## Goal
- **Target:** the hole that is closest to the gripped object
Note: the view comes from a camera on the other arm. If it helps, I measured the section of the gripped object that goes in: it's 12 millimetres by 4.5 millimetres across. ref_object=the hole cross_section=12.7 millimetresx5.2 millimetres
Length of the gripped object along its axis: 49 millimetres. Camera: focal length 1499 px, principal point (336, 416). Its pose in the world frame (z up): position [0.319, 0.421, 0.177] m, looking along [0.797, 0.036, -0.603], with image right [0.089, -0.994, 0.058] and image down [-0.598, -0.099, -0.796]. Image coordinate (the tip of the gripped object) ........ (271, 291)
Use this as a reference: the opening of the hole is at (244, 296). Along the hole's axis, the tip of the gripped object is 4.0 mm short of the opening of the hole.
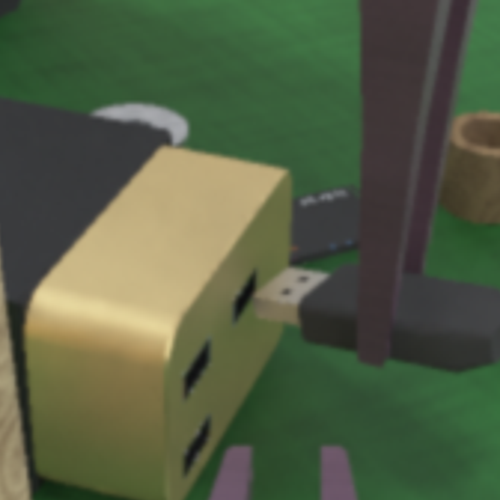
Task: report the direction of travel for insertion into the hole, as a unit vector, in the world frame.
[0.20, 0.98, 0.00]
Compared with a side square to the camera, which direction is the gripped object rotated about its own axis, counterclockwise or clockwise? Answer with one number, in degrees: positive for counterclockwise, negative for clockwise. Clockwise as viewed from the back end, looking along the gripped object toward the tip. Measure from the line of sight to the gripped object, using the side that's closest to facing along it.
33
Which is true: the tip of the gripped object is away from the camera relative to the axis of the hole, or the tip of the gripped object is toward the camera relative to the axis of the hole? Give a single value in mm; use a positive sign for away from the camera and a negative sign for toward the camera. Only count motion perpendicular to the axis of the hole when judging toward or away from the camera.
3
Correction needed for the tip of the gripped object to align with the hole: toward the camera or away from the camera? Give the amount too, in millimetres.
3 mm toward
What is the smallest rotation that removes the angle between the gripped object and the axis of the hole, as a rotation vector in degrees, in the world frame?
[12, -3, 17]
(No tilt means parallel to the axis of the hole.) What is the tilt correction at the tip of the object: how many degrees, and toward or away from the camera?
21° toward the camera
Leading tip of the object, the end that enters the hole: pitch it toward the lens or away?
Toward the lens
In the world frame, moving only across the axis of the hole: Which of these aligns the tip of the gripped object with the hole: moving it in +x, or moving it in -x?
-x
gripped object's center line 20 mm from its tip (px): (362, 308)
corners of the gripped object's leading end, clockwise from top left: (250, 295), (288, 266), (292, 288), (254, 317)
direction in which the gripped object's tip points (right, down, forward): [-0.83, -0.19, 0.53]
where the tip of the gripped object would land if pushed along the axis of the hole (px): (251, 287)
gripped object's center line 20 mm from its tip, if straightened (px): (375, 313)
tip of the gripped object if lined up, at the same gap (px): (265, 301)
